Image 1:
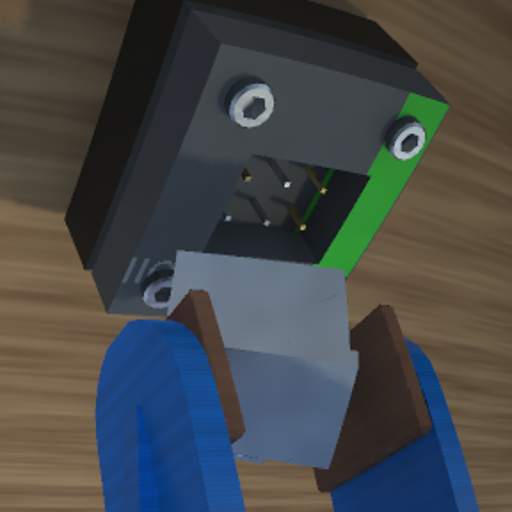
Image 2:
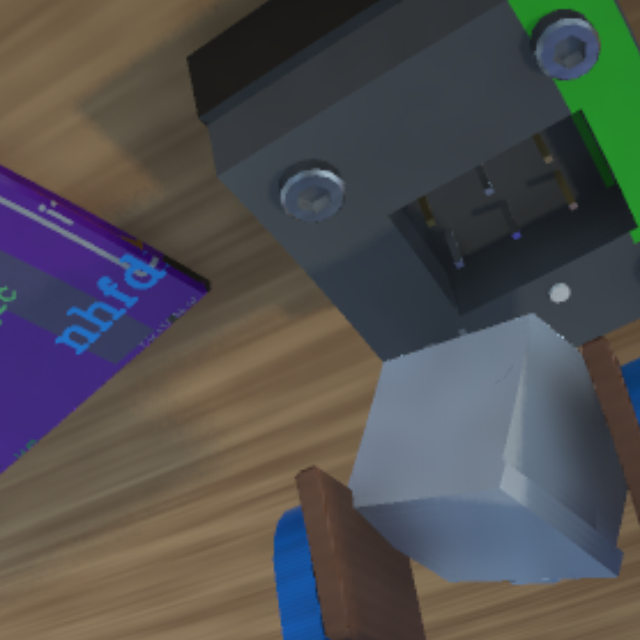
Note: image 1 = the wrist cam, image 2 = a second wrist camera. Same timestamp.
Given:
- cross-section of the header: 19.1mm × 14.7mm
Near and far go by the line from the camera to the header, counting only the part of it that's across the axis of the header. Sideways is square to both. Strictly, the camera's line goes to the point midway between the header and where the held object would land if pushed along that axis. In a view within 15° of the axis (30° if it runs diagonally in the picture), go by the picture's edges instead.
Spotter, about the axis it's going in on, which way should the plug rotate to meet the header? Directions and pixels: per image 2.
Clockwise
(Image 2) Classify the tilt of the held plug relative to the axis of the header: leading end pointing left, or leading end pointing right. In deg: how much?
right, 27 degrees
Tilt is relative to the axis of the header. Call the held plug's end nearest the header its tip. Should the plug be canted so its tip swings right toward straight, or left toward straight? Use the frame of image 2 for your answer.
Left
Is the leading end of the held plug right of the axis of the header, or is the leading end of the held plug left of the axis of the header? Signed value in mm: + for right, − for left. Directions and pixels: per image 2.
-5.5
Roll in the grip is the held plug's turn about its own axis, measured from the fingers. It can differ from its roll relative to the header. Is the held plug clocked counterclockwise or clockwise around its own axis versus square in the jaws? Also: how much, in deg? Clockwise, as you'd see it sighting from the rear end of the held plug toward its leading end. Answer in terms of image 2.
counterclockwise, 22 degrees
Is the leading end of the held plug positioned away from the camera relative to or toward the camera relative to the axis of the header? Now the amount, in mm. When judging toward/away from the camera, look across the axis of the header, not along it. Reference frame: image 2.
away, 7.5 mm
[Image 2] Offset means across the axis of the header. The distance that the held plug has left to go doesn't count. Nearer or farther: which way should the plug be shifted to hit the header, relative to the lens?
Nearer
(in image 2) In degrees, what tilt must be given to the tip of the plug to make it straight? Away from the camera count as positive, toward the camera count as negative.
+5°
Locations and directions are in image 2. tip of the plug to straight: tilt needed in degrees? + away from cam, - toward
+5°
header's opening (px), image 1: [289, 213]
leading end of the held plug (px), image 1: [255, 309]
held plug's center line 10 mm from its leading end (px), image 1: [251, 373]
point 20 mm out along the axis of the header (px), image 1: [365, 346]
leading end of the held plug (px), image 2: [510, 379]
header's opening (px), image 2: [518, 220]
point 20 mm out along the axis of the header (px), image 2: [589, 407]
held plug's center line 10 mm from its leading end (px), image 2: [485, 487]
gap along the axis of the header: 9.6 mm
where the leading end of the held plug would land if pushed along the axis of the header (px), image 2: [484, 298]
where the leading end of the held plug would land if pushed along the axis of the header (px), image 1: [224, 249]
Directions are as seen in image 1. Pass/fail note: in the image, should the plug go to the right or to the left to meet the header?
To the right
